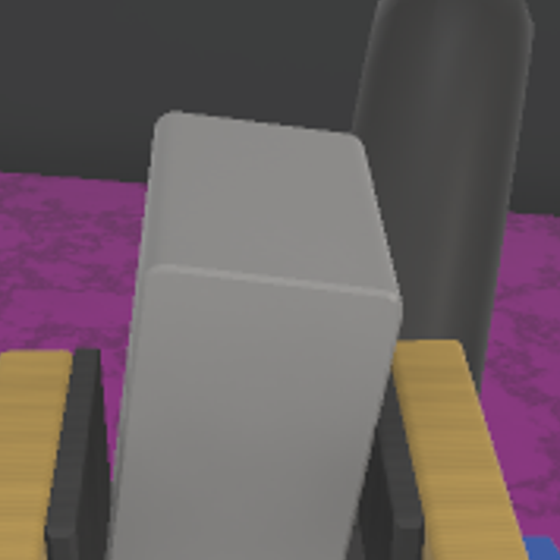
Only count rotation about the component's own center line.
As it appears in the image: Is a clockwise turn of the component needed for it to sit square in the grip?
No
